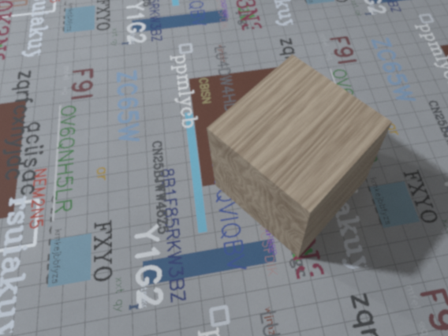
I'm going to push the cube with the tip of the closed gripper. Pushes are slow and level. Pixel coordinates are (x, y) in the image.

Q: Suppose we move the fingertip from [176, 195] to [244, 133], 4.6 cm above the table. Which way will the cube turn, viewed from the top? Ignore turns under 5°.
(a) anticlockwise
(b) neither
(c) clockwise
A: c
